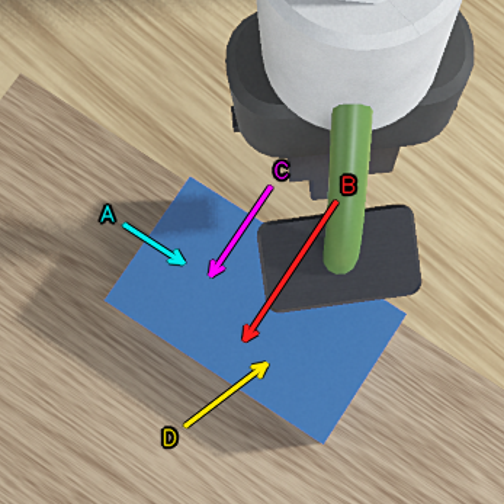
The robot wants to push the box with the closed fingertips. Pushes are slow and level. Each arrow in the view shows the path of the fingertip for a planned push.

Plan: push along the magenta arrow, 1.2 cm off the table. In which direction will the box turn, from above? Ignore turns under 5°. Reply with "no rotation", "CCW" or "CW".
CCW
